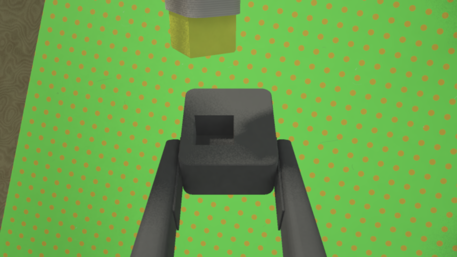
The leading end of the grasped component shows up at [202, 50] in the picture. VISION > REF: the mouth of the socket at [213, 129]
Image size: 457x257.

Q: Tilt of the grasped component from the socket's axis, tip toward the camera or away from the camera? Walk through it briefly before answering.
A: If it were straight, the grasped component would be seen about 54° from end-on
It's seen about 76° from end-on
Its tail end leans 76 - 54 = 22° away from the camera, so its tip points toward the camera
Final answer: Toward
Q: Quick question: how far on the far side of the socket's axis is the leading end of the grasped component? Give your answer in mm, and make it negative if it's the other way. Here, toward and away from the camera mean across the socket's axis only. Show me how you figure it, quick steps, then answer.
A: Tip at [202, 50], socket at [213, 129]
Gap along the axis ≈ 30.6 mm
Pushed straight in, it lands at [207, 129]
Its miss has a component of 0.6 px away from the camera
Scale that way ≈ 2.29 px/mm
Offset = 0.6 / 2.29 = 0.3 mm
Final answer: 0.3
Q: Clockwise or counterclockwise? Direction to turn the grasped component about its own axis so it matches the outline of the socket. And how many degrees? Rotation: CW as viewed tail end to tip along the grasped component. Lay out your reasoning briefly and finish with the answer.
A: Across its tip, its midline runs from [181, 52] to [223, 47]
Matched to the socket, that would run from [179, 50] to [225, 50]
So it's rolled about 28° counterclockwise
Final answer: Clockwise, 28°
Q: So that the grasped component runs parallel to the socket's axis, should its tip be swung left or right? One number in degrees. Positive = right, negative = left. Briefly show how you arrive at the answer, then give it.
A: Tip at [202, 50]
10 mm back along its center line: [201, 10]
If it were straight, that would be at [200, 15]
The difference has a component of 0.9 px right
At about 4.06 px/mm, that's 0.9 / 4.06 = 0.2 mm
Its tail end leans asin(0.2 / 10) = 1° that way, so its tip points left
Final answer: 1
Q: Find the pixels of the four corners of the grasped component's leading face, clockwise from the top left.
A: [172, 48], [213, 43], [234, 52], [190, 58]
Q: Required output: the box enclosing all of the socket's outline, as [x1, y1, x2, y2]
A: [191, 115, 234, 145]
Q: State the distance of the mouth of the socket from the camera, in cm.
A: 12.3 cm
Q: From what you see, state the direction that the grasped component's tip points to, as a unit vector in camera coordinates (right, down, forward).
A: [0.00, 0.90, 0.43]
